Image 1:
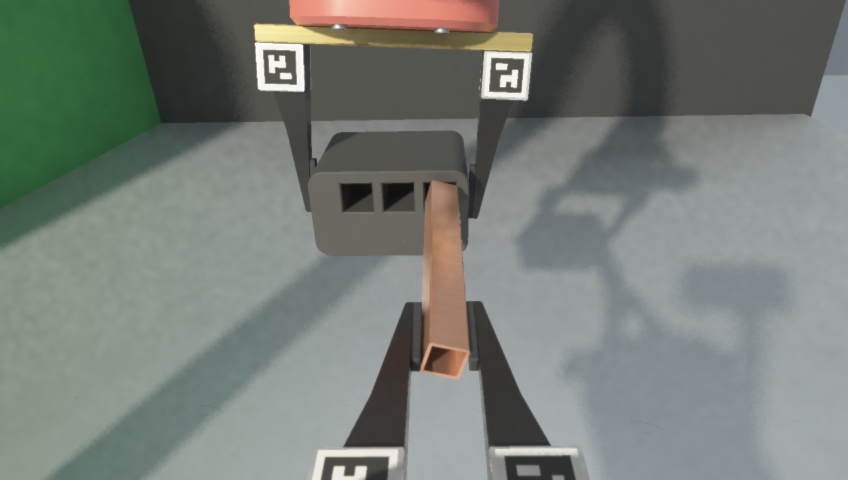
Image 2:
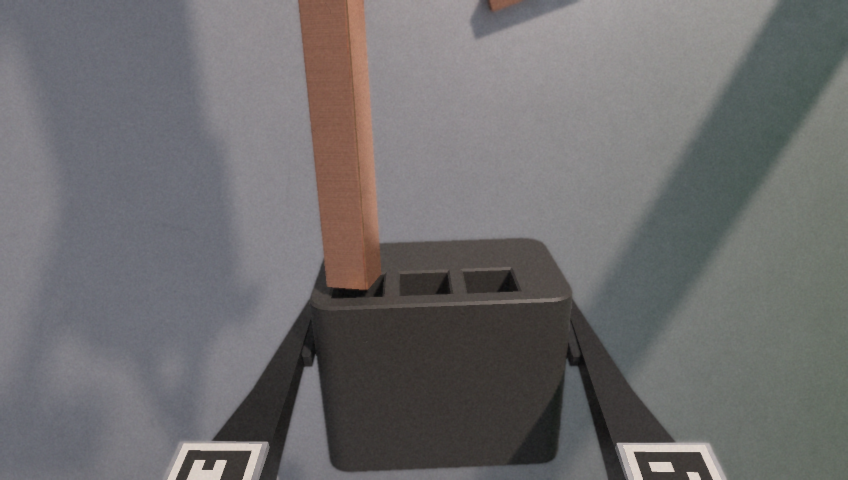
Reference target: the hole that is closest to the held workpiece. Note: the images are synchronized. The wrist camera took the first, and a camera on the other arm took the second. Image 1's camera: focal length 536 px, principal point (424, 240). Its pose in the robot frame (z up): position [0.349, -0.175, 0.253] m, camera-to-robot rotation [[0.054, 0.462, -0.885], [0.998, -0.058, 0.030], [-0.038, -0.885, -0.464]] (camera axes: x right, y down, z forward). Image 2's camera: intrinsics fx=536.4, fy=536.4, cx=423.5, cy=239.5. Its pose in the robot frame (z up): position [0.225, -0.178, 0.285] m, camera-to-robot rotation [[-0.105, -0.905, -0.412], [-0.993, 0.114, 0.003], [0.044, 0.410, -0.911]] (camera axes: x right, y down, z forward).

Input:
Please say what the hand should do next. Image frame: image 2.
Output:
Tilt the held workpiece's rear end 4° to the near side, pivoting on its tip. Twist it 16° counterclockwise, as seen from its rear end. Move the held workpiece 0.8 mm right and 2.3 mm to the far side. Then slide it straight in.
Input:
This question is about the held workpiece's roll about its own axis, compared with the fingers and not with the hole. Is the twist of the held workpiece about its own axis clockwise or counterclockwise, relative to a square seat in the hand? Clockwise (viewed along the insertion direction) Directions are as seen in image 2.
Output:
clockwise
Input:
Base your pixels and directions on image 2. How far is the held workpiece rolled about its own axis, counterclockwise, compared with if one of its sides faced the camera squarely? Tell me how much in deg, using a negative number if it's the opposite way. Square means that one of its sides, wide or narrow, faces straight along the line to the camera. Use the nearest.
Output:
-23
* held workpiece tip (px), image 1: (441, 194)
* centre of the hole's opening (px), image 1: (440, 197)
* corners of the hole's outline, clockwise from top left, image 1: (424, 183), (455, 183), (455, 211), (424, 211)
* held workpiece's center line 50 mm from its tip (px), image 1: (442, 277)
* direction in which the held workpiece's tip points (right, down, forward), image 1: [0.02, -0.55, 0.84]
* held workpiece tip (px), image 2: (354, 279)
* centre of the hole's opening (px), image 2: (358, 284)
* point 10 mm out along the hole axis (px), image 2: (355, 245)
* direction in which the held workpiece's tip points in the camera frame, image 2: [0.03, 0.95, 0.32]
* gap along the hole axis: 2.6 mm
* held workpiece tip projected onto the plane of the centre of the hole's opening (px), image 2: (355, 289)
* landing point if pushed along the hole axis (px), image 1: (441, 191)
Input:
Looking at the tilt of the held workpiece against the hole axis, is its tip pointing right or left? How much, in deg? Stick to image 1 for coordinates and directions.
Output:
0°
